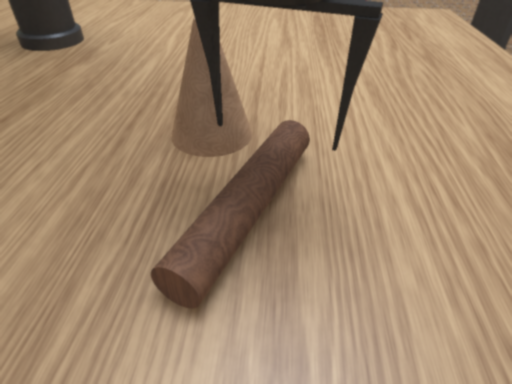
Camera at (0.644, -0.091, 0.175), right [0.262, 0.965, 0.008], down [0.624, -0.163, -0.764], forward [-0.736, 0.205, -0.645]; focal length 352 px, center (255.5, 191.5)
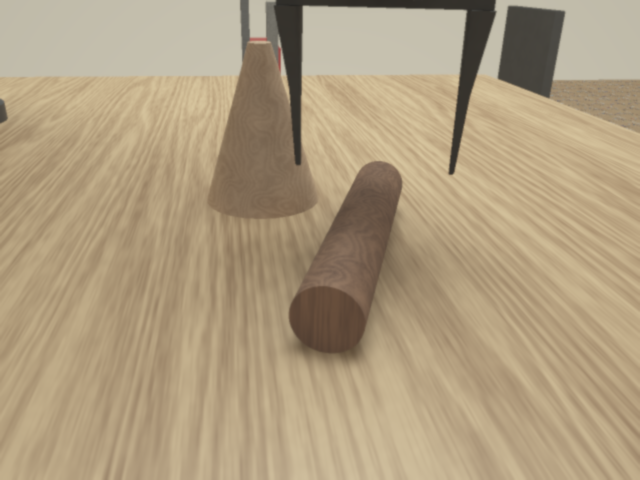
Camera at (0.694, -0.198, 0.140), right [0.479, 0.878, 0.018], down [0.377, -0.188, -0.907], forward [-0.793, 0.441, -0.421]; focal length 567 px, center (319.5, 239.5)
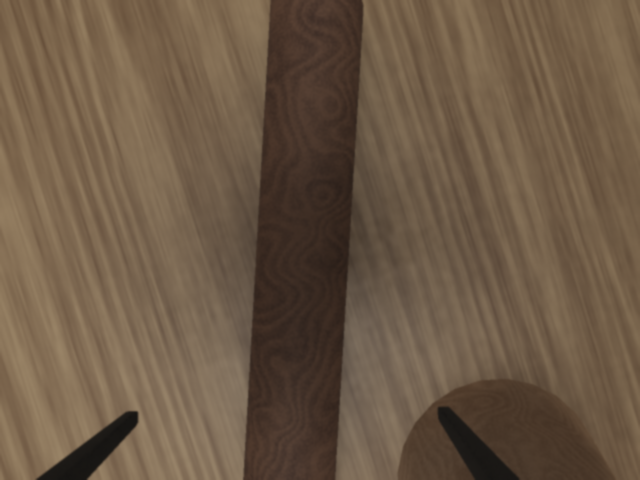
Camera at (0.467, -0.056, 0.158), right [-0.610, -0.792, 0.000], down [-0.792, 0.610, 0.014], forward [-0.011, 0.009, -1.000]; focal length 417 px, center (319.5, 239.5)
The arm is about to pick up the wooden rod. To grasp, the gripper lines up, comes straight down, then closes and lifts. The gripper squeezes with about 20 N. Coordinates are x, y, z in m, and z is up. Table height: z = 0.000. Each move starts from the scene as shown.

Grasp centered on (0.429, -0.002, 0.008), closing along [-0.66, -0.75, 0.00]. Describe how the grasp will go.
It's held firmly, and lifts cleanly.

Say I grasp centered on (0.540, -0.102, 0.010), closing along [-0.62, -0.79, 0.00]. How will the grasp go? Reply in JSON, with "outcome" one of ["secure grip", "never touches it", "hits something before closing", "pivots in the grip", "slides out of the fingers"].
{"outcome": "never touches it"}

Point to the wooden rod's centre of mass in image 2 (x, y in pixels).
(359, 234)

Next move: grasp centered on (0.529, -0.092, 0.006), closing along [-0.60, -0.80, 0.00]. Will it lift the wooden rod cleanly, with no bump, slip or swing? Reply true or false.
true

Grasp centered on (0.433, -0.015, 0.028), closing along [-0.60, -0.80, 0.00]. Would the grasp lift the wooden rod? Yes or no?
No

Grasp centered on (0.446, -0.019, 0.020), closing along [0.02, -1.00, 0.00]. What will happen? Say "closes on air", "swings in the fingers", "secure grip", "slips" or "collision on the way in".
slips

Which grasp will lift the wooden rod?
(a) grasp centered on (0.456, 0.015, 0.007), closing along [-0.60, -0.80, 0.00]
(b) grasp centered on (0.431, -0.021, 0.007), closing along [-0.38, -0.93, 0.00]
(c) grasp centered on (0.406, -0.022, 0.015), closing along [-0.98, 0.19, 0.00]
(b)

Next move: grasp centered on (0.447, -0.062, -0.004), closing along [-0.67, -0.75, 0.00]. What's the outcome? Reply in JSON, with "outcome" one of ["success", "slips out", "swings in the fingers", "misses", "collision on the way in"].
{"outcome": "collision on the way in"}
